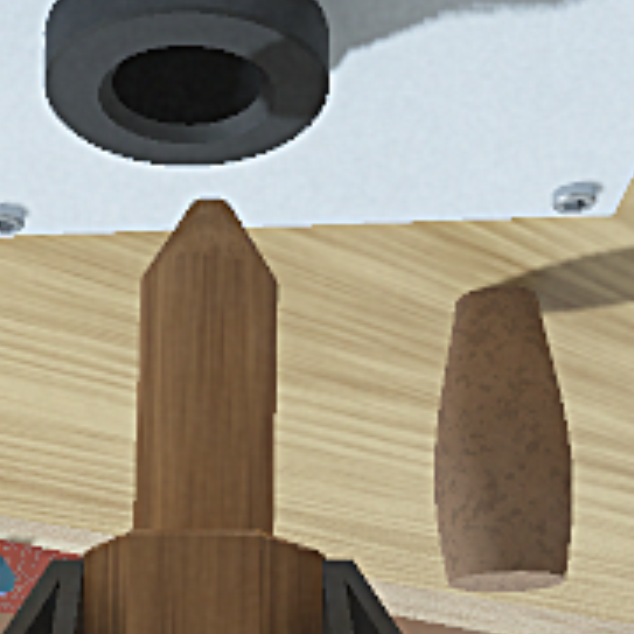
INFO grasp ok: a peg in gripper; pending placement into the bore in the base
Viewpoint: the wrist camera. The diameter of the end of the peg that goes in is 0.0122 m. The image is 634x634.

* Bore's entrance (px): (187, 97)
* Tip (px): (210, 206)
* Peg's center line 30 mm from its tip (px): (203, 535)
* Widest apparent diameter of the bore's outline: 150 px
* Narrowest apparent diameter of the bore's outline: 83 px
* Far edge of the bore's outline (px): (187, 137)
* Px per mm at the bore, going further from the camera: 6.3
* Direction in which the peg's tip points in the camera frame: [0.02, -0.99, 0.12]
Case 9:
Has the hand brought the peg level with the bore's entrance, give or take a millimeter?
No
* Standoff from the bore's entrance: 8.6 mm
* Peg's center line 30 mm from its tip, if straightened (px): (211, 533)
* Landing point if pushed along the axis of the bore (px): (210, 117)
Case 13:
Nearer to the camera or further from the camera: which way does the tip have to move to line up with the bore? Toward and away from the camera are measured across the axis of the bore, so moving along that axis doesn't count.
Nearer
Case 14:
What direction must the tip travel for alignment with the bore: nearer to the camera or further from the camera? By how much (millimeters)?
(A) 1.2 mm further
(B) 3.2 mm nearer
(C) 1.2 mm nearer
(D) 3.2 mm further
B
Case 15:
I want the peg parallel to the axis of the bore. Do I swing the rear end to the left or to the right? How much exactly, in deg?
Right, 1°
